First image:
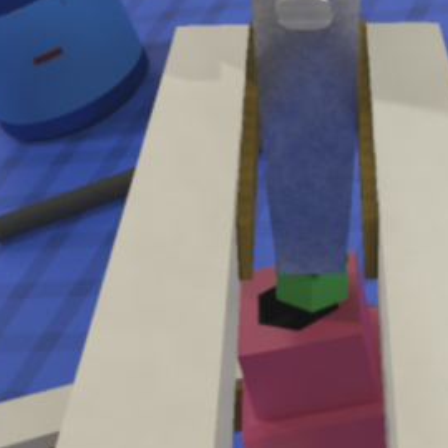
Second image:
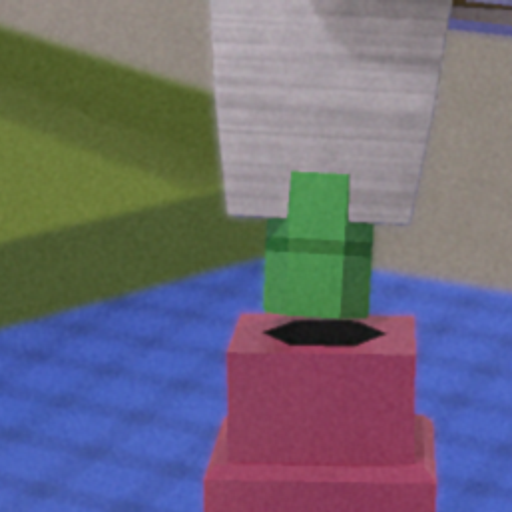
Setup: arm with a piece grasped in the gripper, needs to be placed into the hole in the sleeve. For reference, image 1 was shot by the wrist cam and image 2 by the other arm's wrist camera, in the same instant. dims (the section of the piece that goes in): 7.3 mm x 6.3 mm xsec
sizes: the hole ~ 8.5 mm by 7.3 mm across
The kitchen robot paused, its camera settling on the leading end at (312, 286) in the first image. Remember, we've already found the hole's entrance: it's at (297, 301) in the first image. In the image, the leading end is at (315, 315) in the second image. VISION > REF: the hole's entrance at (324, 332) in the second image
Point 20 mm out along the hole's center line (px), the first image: (245, 113)
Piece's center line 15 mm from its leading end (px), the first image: (309, 148)
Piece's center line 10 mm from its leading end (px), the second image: (323, 164)
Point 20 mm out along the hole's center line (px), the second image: (325, 21)
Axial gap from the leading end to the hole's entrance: 0.0008 m
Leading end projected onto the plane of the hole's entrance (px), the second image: (315, 327)
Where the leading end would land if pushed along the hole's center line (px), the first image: (314, 294)
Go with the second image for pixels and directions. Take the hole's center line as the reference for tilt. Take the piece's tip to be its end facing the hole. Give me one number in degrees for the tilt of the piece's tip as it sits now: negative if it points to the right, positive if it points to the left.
+3°
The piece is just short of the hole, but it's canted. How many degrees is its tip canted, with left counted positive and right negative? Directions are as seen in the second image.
+3°
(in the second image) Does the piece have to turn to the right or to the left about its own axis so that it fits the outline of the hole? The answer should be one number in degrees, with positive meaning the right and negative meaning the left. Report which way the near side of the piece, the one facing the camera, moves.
2
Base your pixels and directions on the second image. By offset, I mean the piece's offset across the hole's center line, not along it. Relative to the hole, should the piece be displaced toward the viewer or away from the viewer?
Toward the viewer
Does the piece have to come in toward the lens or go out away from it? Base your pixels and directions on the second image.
in
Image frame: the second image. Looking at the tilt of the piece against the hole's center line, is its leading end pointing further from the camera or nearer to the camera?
Nearer
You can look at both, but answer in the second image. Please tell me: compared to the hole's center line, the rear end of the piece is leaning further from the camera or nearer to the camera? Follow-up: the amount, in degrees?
Further, 11°
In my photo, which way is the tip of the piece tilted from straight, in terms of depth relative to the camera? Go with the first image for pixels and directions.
Away from the camera
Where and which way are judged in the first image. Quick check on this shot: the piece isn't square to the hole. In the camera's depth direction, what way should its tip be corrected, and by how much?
Toward the camera, 4°
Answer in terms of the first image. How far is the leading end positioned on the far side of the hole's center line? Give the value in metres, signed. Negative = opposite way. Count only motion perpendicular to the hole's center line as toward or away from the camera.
0.0004
